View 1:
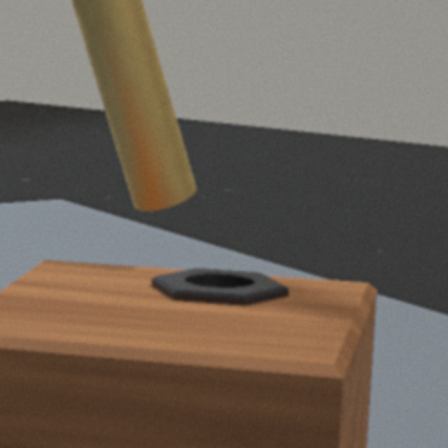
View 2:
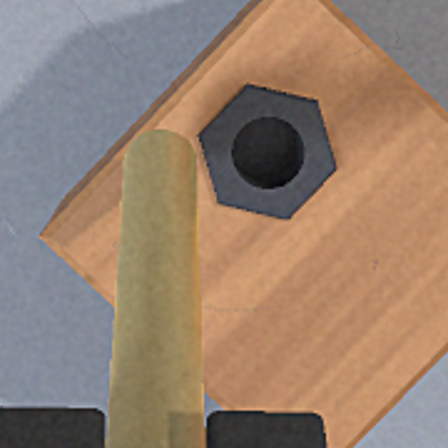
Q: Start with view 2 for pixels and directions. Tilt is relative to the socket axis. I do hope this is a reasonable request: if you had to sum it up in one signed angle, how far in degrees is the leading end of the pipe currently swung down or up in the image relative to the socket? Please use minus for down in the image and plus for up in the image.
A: +21°

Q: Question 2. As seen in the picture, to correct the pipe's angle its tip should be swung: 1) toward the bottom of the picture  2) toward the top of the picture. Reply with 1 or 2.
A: 1

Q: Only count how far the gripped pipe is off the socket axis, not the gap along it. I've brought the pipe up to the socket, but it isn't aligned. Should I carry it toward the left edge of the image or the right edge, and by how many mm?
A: The right edge, 12.6 mm

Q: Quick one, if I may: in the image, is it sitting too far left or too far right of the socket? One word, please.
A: left
